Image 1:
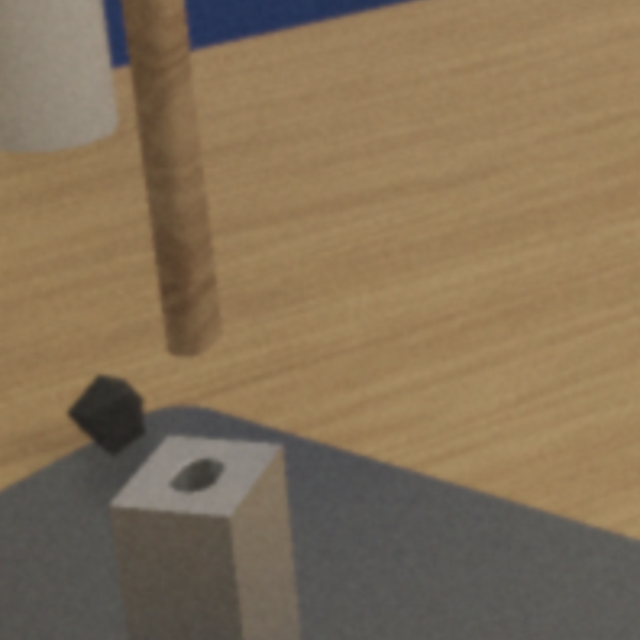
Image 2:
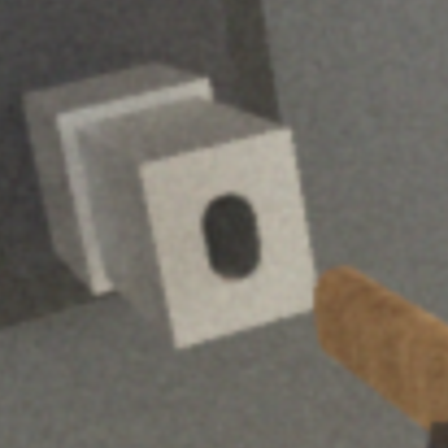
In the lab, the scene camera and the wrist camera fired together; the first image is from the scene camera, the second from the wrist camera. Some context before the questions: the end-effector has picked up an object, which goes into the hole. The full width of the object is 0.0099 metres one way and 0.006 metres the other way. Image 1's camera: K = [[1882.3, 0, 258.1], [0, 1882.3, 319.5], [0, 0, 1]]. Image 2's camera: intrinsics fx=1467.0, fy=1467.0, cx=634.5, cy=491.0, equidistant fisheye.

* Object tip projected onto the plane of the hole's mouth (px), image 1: (212, 492)
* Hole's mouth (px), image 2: (232, 238)
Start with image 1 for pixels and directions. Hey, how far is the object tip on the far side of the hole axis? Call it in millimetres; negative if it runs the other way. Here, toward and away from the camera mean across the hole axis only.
-6.0
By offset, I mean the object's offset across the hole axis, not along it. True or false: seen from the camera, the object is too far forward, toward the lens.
True
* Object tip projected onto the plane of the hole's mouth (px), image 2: (272, 267)
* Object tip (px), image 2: (342, 312)
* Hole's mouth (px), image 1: (197, 474)
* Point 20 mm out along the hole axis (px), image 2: (288, 273)
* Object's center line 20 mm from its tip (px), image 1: (177, 203)
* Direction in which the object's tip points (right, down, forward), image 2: [-0.53, -0.35, 0.77]
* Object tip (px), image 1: (195, 341)
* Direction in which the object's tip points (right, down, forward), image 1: [0.10, 0.91, 0.40]
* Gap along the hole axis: 23.0 mm
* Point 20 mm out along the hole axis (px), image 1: (182, 346)
